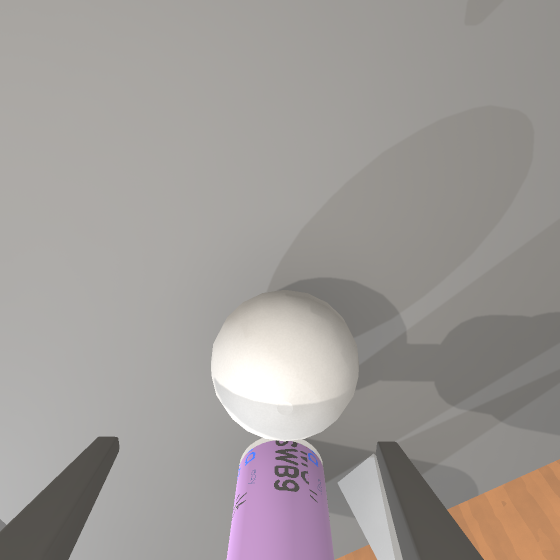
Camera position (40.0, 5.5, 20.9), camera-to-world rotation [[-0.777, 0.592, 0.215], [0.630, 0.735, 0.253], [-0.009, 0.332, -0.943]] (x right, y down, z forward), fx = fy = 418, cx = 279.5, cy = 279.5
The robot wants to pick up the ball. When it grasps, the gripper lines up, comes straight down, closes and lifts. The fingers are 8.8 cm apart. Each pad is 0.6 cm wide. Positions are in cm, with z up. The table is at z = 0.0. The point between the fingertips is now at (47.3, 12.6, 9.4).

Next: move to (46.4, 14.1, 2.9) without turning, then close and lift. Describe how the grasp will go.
It's held firmly, and lifts cleanly.
